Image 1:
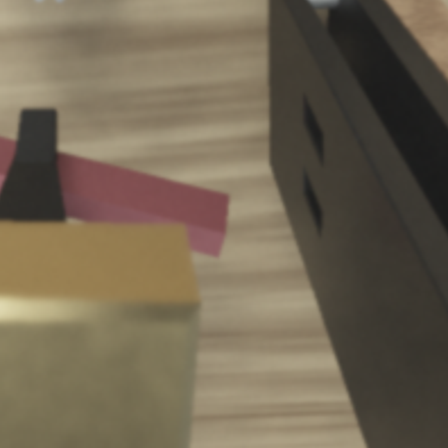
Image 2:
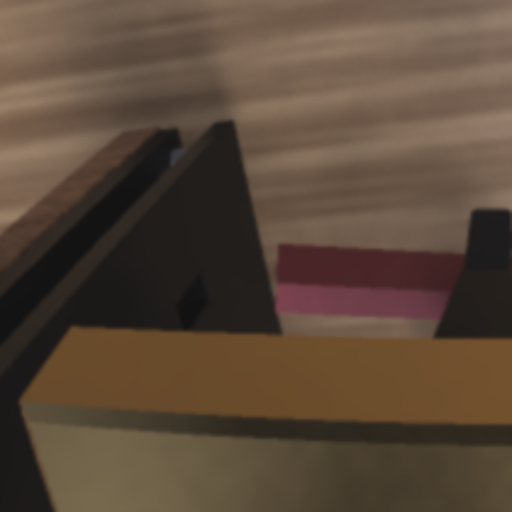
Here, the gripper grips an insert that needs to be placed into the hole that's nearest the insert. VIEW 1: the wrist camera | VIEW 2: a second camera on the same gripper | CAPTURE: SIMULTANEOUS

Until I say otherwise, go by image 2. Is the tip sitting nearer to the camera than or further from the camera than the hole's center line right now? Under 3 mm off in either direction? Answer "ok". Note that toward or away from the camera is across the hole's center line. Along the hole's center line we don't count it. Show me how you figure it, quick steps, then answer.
Image 2: tip at (276, 277), hole at (194, 302)
Image 1: tip at (224, 225), hole at (311, 201)
Let g be the gap along the axis, d the offset away from image 2's camera, and s the offset downward in image 2
s ≈ -3.0 mm
In image 2 it looks 13.8 mm out along the axis: 0.93 g + 0.37 d = 13.8
In image 1 it looks 3.1 mm across the axis (down is positive): -0.87 d - 0.49 s = 3.1
Solving: g = 15.6 mm, d = -1.9 mm
Answer: ok

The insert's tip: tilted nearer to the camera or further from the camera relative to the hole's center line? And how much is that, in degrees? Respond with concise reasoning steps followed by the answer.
If it were straight, the insert would be seen about 73° from end-on
It's seen about 91° from end-on
Its tail end leans 91 - 73 = 18° further from the camera, so its tip points nearer to the camera
Answer: 18 degrees nearer

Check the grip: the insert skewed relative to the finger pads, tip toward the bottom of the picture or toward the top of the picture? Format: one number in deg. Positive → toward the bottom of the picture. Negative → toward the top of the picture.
-9

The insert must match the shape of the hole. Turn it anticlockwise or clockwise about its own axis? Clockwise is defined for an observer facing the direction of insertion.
clockwise

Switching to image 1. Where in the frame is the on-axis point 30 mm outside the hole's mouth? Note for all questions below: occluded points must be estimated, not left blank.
(143, 214)

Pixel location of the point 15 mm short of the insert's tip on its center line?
(144, 204)

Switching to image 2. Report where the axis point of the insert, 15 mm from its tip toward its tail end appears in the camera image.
(368, 281)

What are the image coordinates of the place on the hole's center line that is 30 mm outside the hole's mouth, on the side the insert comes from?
(367, 286)

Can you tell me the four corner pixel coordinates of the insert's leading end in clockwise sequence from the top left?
(278, 243), (277, 283), (275, 312), (276, 271)

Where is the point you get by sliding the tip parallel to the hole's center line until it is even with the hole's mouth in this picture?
(188, 285)

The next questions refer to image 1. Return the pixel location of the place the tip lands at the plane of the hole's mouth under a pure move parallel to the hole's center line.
(312, 218)
